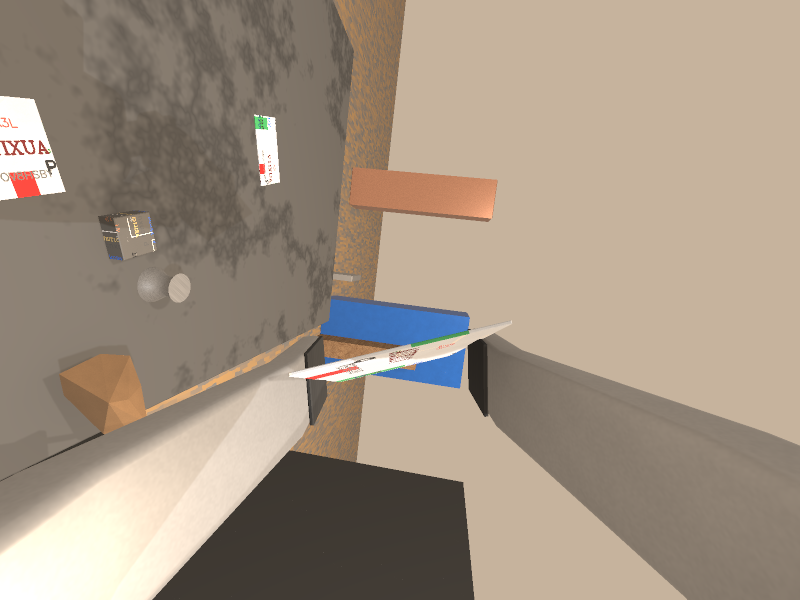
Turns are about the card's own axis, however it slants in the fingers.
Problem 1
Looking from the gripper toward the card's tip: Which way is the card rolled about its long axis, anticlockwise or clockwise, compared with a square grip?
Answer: anticlockwise
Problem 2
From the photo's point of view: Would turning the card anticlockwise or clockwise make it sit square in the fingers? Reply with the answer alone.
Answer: clockwise
